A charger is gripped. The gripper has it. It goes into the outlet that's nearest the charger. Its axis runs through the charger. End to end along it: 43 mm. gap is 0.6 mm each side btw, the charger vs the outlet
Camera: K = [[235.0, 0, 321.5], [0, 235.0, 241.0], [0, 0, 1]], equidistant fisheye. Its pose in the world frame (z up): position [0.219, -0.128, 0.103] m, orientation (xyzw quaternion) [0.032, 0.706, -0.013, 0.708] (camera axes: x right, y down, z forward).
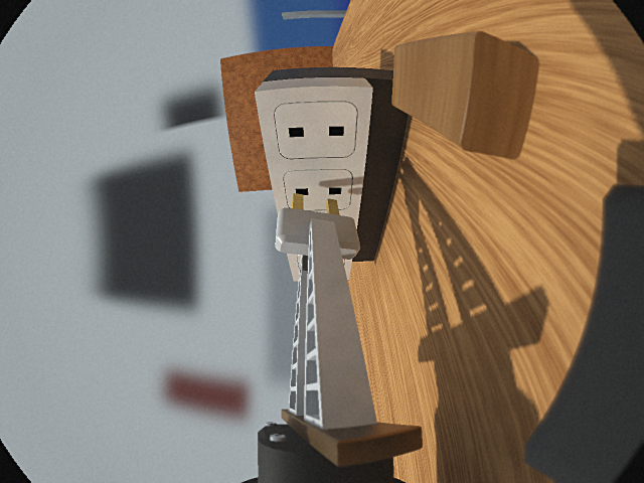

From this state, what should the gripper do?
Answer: Swing the charger's back end 3° left and 2° away from the camera, pivoting on its tip. Twist it 16° counterclockwise, as seen from its back end. Move the charger 2.6 mm right and 0.6 mm away from the camera. Then slide it straight in.
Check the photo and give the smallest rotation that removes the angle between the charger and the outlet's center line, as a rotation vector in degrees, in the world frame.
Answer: [3, 2, -2]
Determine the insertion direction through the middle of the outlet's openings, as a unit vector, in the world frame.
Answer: [0.57, -0.82, 0.00]
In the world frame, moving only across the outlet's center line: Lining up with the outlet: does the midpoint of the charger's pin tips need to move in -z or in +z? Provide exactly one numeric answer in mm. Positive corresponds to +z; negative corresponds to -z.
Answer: -2.5
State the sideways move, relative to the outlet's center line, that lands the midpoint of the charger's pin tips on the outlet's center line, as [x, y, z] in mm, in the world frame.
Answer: [0.6, 0.4, -2.5]
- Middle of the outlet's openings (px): (318, 191)
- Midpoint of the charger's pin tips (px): (314, 198)
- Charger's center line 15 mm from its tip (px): (316, 214)
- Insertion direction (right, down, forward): [-0.02, -0.79, 0.62]
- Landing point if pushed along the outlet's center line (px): (314, 190)
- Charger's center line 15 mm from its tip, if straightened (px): (314, 215)
